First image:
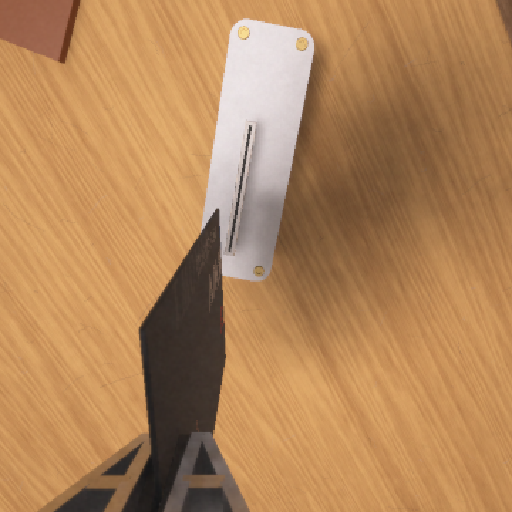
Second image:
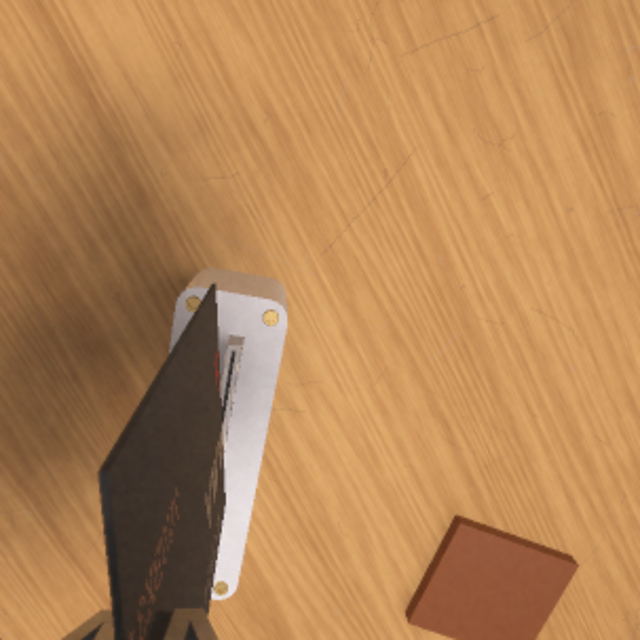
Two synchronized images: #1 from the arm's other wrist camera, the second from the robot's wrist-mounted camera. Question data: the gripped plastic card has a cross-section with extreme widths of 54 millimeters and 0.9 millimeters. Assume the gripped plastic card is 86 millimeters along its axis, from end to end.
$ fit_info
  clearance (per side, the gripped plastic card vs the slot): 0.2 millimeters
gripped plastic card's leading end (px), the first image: [221, 286]
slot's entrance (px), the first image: [239, 191]
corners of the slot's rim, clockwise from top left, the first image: [248, 127], [251, 128], [231, 249], [228, 249]
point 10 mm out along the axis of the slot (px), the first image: [238, 194]
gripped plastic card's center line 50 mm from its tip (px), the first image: [199, 366]
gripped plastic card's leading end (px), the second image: [219, 398]
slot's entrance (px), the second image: [219, 433]
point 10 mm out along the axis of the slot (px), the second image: [216, 447]
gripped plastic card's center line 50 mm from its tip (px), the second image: [187, 520]
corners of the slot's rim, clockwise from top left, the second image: [231, 353], [235, 354], [209, 507], [205, 507]
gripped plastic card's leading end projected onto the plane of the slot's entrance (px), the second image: [232, 348]
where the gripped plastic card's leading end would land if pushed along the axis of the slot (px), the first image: [230, 253]
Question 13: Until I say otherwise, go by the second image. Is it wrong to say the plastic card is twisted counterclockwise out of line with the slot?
No
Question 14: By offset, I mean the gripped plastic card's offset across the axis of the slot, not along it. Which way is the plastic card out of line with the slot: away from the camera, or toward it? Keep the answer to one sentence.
It is out of line toward the camera.
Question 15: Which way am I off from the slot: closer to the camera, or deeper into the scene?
Closer to the camera.
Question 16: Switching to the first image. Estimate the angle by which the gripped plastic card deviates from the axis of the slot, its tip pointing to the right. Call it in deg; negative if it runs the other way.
0
